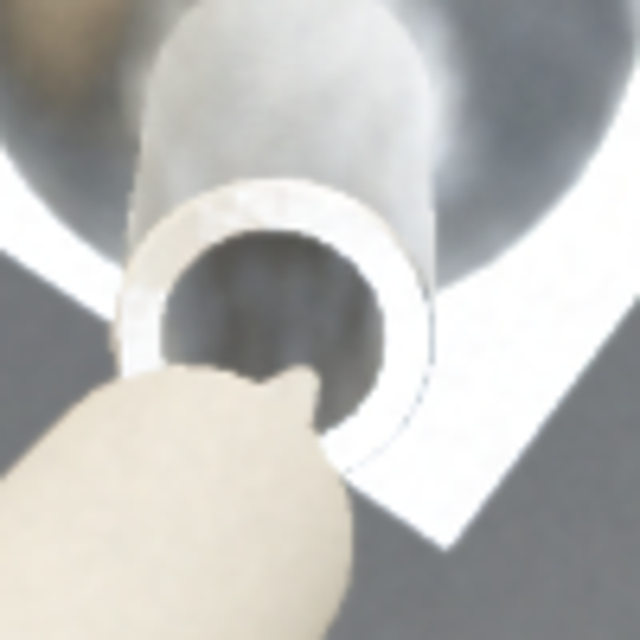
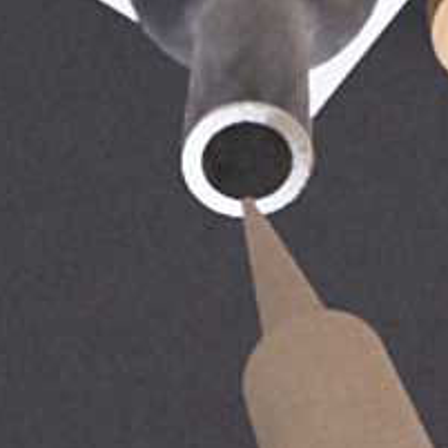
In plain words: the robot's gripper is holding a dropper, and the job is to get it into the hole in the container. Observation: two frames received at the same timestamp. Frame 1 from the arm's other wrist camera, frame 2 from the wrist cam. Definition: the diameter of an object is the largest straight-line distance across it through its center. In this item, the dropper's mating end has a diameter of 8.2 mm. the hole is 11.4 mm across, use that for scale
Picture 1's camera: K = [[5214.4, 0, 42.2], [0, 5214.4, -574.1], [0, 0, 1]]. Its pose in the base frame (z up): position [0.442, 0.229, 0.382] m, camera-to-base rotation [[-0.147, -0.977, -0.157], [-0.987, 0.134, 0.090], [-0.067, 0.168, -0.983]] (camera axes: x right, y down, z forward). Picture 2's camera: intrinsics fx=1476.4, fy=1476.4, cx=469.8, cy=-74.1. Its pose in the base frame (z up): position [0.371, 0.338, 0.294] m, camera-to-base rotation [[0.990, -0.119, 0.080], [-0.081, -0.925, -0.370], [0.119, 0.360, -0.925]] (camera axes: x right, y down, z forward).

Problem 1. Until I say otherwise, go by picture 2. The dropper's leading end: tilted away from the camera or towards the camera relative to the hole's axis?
Away
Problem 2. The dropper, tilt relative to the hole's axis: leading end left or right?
Left
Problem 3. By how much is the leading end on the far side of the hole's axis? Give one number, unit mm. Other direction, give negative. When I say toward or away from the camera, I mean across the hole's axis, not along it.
1.5
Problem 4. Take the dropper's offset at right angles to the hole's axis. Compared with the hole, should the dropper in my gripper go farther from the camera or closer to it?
It should go closer to the camera.
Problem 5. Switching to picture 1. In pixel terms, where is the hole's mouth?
(273, 338)
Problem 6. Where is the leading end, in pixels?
(302, 383)
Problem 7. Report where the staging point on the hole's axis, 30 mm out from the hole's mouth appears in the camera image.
(257, 569)
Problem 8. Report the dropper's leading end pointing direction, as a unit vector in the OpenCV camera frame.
[0.17, 0.02, 0.98]
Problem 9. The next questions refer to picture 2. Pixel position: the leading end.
(247, 203)
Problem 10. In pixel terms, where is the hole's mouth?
(246, 161)
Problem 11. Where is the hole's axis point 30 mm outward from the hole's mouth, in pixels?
(240, 308)
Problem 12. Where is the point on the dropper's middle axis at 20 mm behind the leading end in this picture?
(279, 283)
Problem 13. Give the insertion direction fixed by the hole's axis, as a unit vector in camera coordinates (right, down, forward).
[-0.12, -0.36, 0.93]
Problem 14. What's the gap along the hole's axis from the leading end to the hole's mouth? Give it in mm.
7.1 mm
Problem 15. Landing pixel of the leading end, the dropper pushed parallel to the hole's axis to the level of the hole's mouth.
(248, 172)
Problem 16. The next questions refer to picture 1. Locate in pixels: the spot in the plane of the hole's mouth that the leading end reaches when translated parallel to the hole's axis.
(304, 333)
